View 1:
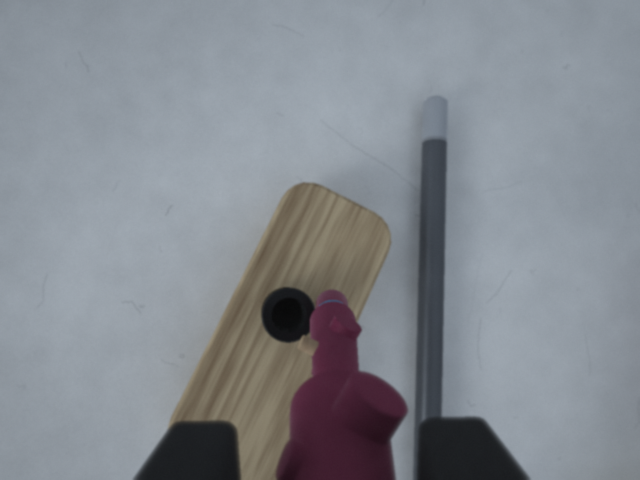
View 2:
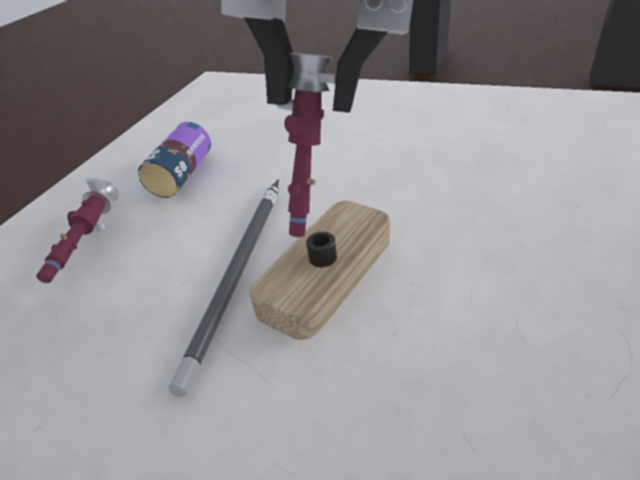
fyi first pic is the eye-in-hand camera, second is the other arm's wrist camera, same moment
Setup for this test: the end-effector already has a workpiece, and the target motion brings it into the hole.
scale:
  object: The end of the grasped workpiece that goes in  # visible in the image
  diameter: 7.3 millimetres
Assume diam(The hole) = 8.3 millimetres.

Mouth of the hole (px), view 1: (289, 315)
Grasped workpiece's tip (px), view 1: (331, 304)
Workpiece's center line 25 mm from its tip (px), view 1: (335, 359)
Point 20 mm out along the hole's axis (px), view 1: (296, 322)
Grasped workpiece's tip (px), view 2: (296, 234)
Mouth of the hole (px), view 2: (320, 240)
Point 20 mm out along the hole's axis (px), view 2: (315, 203)
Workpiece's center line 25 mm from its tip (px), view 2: (301, 177)
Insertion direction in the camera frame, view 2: [0.10, 0.75, 0.65]
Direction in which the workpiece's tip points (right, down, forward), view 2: [-0.09, 0.91, 0.39]
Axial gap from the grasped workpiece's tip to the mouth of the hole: 6 mm
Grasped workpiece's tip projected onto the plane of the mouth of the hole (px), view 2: (298, 243)
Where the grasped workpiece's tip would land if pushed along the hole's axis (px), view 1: (327, 303)
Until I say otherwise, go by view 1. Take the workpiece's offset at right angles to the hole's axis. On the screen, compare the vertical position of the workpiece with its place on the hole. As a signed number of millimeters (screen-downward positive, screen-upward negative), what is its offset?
-3 mm
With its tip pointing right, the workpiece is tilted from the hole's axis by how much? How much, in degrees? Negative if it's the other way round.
8
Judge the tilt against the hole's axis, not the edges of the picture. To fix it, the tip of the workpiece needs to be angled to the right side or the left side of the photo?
It needs to be angled to the left side.
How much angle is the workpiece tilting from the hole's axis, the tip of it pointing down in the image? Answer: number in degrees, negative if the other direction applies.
-19
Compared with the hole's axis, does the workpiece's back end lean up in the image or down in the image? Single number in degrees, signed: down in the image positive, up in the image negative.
19
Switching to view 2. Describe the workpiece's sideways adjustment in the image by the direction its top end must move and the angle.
Left, 13°
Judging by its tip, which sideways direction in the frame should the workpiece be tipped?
Right
